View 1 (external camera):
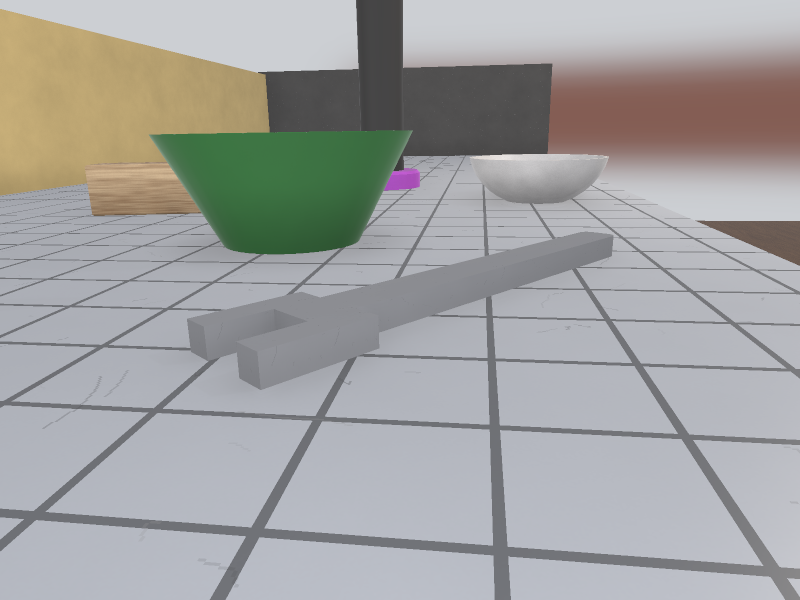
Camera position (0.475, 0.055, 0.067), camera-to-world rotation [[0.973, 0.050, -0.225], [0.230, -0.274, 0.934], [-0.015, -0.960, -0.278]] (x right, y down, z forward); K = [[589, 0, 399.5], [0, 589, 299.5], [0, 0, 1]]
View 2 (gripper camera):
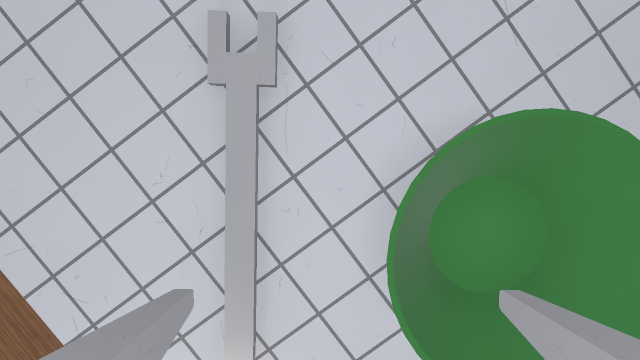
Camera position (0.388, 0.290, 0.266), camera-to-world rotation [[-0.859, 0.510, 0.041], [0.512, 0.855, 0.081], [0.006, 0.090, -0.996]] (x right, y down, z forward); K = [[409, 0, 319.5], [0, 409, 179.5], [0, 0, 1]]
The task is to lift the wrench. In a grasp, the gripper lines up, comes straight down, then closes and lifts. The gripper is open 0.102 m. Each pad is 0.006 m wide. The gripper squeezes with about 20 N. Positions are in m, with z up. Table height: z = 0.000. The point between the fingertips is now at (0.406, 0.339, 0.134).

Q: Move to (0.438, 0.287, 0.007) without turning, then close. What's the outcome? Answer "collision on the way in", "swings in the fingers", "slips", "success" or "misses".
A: success

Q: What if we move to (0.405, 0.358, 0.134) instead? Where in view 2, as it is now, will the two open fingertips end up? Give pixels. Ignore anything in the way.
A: (224, 343) and (526, 344)

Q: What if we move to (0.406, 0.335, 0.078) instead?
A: (225, 245) and (442, 246)

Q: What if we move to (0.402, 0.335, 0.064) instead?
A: (238, 234) and (441, 234)
